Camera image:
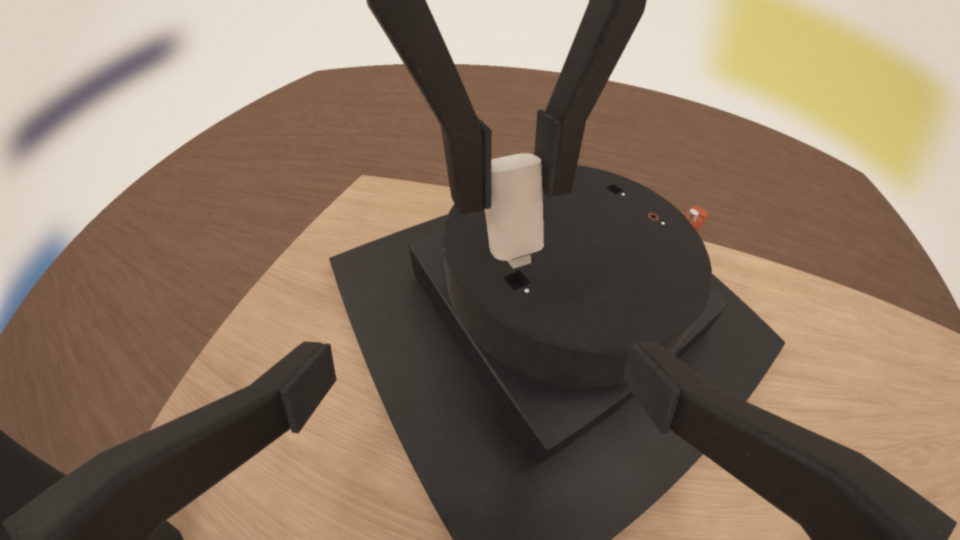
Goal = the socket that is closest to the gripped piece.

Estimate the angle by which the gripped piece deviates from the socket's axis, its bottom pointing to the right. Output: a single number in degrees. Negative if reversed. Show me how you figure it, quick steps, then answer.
Bottom at (517, 261)
30 mm back along its center line: (513, 198)
If it were straight, that would be at (522, 203)
The difference has a component of 9.8 px to the left
At about 2.62 px/mm, that's 9.8 / 2.62 = 3.7 mm
Its top leans asin(3.7 / 30) = 7° that way, so its bottom points to the right
Answer: 7
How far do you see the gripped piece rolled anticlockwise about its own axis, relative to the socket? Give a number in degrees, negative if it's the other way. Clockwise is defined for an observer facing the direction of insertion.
-10
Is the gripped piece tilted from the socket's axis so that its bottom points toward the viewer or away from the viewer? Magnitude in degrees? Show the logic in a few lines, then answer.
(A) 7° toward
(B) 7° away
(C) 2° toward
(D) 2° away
Bottom at (517, 261)
30 mm back along its center line: (513, 198)
If it were straight, that would be at (522, 203)
The difference has a component of 5.2 px away from the viewer
At about 1.45 px/mm, that's 5.2 / 1.45 = 3.6 mm
Its top leans asin(3.6 / 30) = 7° that way, so its bottom points toward the viewer
Answer: A
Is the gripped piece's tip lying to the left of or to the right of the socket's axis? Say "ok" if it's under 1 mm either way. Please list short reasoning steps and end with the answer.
Bottom at (517, 261), socket at (517, 280)
Gap along the axis ≈ 12.5 mm
Pushed straight in, it lands at (516, 280)
Its miss has a component of 0.8 px to the left
Scale that way ≈ 2.18 px/mm
Offset = 0.8 / 2.18 = 0.4 mm
Answer: ok
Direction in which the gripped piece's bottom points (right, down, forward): [0.12, 0.79, 0.60]
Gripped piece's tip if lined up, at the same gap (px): (518, 260)
